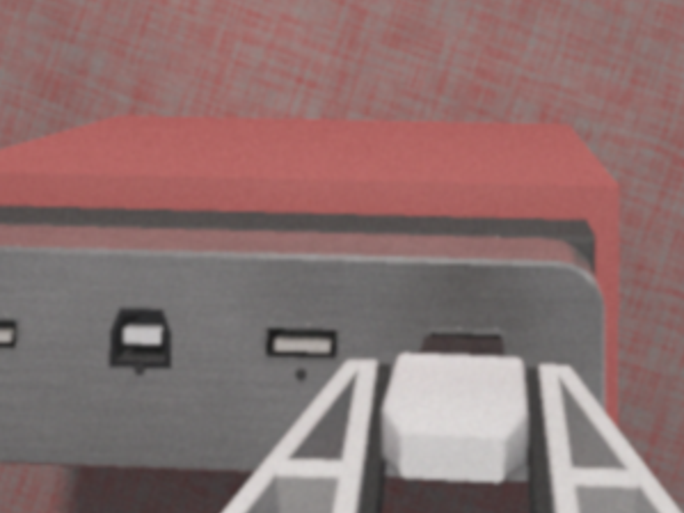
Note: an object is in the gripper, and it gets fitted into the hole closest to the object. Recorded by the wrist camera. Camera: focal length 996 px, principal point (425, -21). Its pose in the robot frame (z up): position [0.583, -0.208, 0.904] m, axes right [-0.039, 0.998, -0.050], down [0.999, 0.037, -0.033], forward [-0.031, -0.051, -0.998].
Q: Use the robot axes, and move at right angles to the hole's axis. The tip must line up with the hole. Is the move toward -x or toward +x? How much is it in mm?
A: +x, 8.1 mm
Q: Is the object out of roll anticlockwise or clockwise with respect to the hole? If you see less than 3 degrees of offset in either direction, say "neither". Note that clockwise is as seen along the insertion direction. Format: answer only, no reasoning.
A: neither
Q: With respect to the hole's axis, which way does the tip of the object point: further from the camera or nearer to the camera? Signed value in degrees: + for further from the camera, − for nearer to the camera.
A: 0.7
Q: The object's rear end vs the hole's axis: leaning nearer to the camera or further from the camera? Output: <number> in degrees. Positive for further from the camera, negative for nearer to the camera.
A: -0.7
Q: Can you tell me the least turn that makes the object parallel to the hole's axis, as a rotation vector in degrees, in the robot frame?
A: [-1, 1, 0]
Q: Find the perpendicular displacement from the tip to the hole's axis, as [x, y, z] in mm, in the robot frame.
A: [8.1, 0.4, 0.0]
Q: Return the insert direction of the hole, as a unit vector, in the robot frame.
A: [0.00, 0.00, -1.00]
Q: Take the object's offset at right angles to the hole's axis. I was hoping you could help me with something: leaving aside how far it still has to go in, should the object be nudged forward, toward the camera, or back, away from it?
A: back
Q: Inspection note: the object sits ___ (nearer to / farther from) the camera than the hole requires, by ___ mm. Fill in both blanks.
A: Nearer to, 8.1 mm
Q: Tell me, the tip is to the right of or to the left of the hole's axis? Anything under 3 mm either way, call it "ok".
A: ok
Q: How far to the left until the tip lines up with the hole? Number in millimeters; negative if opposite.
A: -0.3
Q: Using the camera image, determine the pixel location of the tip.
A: (463, 352)
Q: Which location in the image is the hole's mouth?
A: (465, 348)
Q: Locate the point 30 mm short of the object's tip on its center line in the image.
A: (454, 436)
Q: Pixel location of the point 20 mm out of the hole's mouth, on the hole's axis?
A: (464, 392)
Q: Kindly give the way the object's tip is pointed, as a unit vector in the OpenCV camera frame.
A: [0.07, 0.05, 1.00]
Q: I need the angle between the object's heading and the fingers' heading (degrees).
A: 23.5 degrees
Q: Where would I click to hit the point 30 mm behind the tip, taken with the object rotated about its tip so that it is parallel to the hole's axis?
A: (459, 439)
